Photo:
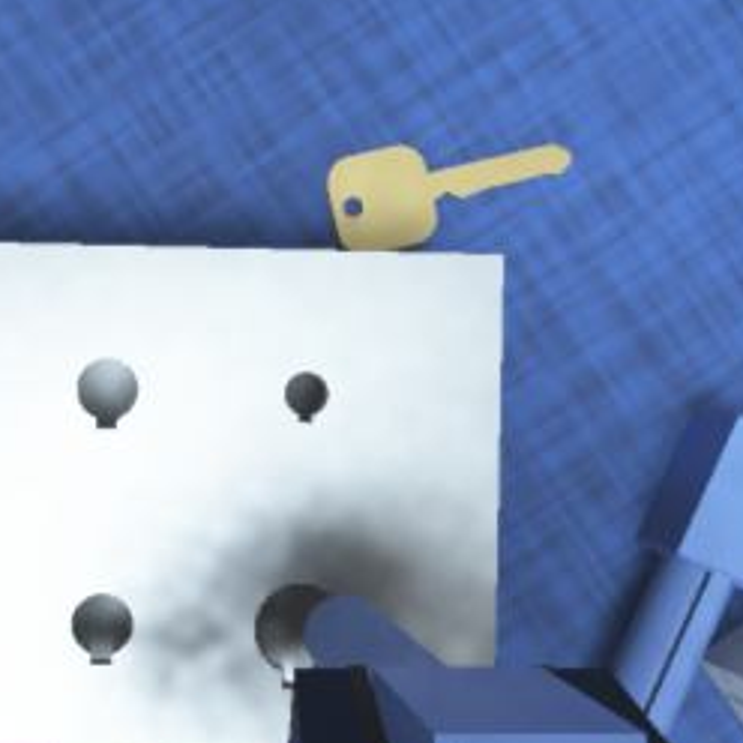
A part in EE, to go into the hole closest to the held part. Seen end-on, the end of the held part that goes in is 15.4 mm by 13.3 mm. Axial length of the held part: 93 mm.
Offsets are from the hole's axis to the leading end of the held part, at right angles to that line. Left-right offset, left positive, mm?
-6 mm
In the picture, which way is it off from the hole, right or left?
right
